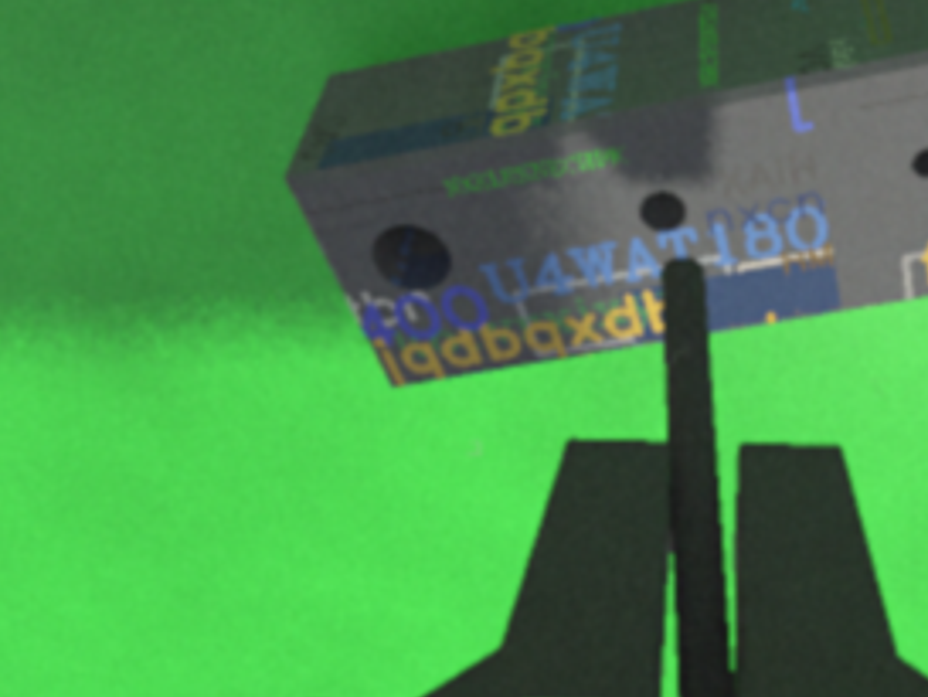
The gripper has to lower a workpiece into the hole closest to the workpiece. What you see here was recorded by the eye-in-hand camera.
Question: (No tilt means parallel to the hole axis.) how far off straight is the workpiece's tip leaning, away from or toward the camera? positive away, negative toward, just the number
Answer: -10°
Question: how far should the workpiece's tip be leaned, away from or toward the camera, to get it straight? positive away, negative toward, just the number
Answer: +10°
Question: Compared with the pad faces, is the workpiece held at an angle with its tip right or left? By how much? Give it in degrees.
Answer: Left, 4°
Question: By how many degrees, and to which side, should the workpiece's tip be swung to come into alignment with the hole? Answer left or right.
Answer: 3 degrees, right
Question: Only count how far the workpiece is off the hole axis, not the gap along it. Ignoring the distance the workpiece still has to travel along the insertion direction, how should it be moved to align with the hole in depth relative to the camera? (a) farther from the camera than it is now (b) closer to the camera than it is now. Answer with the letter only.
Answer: a
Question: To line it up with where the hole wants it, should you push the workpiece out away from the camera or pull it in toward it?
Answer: Push out
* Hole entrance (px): (663, 212)
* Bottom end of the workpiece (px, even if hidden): (682, 269)
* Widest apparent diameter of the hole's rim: 48 px
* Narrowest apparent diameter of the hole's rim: 41 px
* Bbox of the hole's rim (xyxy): [639, 191, 686, 232]
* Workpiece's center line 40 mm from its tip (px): (703, 645)
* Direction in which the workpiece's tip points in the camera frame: [-0.05, -0.82, 0.56]
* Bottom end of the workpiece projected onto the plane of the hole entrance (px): (683, 192)
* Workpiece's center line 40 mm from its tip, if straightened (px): (680, 592)
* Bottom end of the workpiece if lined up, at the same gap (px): (660, 289)
